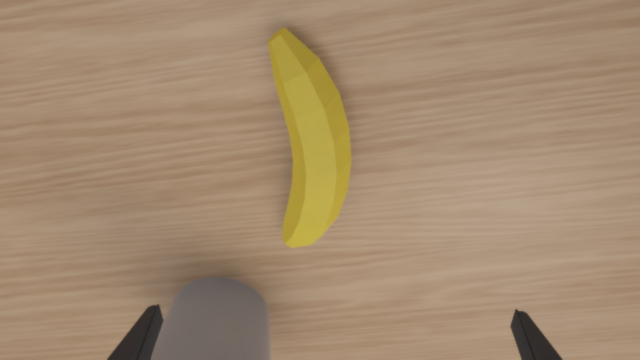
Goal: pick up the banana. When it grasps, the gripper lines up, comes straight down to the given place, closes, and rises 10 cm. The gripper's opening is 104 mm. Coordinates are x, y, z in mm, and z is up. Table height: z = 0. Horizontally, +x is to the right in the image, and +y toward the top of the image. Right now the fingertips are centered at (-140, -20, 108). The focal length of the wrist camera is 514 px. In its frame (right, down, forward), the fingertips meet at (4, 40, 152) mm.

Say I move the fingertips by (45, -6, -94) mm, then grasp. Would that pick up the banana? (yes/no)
no

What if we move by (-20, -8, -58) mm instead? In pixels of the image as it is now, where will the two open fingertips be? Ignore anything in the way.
(155, 213) and (416, 215)
